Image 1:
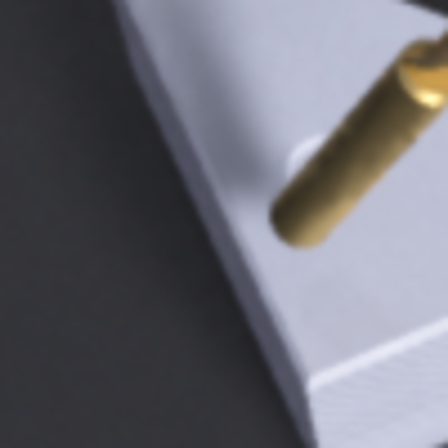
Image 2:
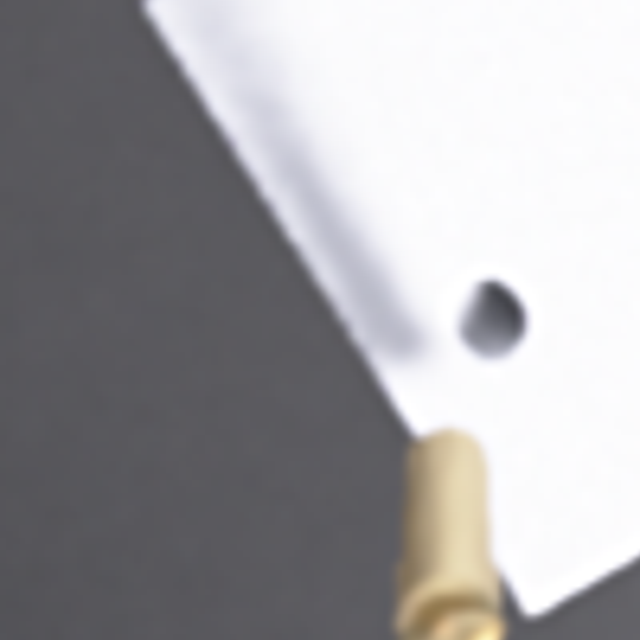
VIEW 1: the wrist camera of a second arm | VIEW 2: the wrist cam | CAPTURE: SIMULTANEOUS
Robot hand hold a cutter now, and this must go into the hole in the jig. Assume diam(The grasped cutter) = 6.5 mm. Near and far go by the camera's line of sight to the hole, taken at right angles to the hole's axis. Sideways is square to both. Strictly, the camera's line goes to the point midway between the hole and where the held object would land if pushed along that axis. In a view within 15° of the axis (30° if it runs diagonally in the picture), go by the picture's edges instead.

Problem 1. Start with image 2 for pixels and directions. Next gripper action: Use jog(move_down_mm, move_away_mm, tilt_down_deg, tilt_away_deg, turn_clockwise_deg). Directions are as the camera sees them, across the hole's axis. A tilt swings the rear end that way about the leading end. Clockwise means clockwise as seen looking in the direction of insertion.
jog(-8.2, -5.6, -13, 20, 0)
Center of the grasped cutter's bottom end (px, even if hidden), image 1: (297, 221)
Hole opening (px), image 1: (325, 168)
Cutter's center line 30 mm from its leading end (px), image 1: (400, 105)
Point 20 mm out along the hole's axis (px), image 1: (309, 75)
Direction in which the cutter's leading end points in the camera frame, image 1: [-0.40, 0.41, 0.82]
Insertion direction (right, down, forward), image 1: [0.00, 0.50, 0.87]
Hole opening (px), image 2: (485, 317)
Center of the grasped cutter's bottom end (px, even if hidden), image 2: (449, 461)
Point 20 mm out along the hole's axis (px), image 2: (378, 376)
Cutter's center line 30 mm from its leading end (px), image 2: (449, 586)
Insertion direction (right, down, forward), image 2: [0.40, -0.19, 0.90]
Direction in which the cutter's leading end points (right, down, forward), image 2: [0.00, -0.20, 0.98]
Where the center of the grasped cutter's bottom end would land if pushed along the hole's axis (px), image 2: (485, 437)
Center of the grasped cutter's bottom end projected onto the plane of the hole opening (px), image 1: (303, 252)
